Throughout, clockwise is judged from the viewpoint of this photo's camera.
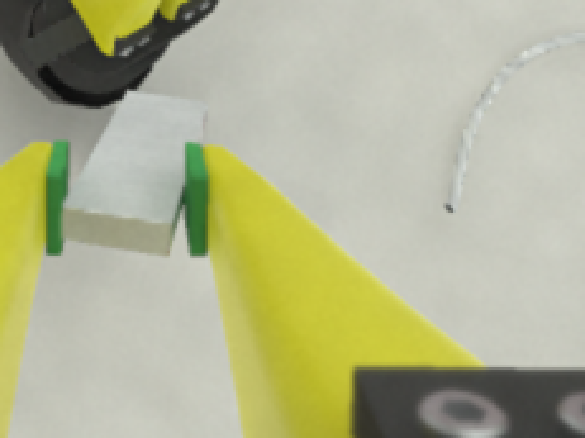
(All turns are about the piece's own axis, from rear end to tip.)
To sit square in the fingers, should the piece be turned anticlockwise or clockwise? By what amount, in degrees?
Anticlockwise, 5 deg
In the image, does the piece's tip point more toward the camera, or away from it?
Away
